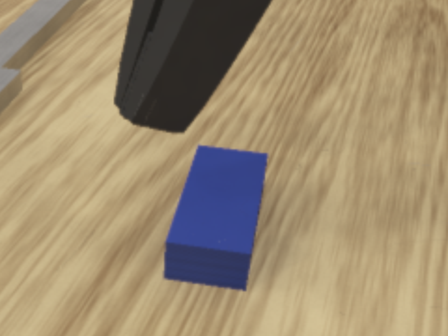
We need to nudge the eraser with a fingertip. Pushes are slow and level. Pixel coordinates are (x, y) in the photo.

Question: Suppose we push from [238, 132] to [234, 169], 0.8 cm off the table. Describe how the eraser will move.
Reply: It slides along with almost no turn.
